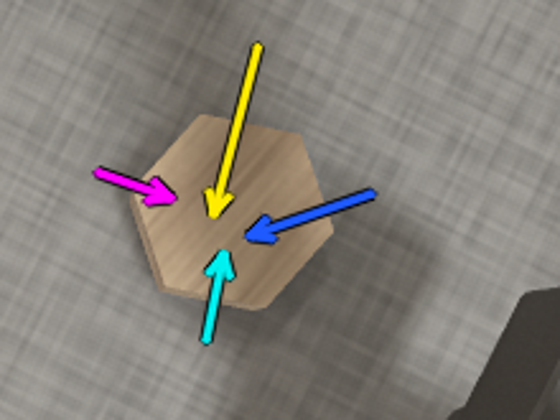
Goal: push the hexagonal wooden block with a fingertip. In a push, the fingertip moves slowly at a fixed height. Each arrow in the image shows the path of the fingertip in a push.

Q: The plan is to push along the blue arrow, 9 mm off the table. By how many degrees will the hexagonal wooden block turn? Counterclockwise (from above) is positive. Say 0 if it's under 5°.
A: -34
